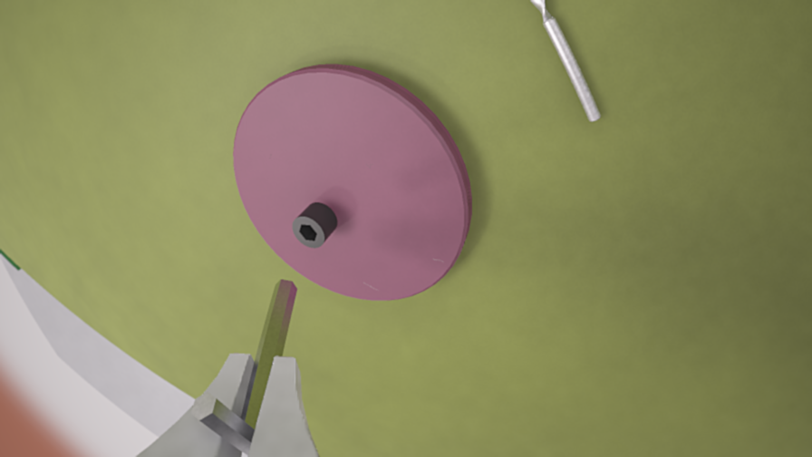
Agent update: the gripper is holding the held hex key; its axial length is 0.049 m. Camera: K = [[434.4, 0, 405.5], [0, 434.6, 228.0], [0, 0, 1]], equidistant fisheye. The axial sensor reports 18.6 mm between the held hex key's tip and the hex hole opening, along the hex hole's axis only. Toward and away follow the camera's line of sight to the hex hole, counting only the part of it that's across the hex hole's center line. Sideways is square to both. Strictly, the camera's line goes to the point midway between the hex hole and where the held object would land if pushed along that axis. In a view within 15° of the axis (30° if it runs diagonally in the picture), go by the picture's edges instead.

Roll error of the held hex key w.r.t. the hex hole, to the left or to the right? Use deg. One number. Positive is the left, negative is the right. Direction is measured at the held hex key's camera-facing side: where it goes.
-21
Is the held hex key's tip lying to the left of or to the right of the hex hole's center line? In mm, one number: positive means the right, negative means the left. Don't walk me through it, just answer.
5.4
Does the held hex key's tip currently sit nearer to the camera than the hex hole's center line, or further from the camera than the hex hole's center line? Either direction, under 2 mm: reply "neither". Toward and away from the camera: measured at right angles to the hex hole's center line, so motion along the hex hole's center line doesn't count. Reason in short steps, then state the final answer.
Tip at (286, 285), hex hole at (308, 232)
Gap along the axis ≈ 18.6 mm
Pushed straight in, it lands at (319, 247)
Its miss has a component of 3.4 px further from the camera
Scale that way ≈ 2.23 px/mm
Offset = 3.4 / 2.23 = 1.5 mm
Answer: neither
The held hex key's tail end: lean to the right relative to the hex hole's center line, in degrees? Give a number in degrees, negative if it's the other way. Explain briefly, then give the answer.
Tip at (286, 285)
30 mm back along its center line: (263, 380)
If it were straight, that would be at (222, 365)
The difference has a component of 40.4 px to the right
At about 4.35 px/mm, that's 40.4 / 4.35 = 9.3 mm
Its tail end leans asin(9.3 / 30) = 18° that way, so its tip points to the left
Answer: 18
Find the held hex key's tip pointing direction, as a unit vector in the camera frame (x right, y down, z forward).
[0.00, -0.63, 0.78]
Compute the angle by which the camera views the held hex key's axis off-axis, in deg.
49
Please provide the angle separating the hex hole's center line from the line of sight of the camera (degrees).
48
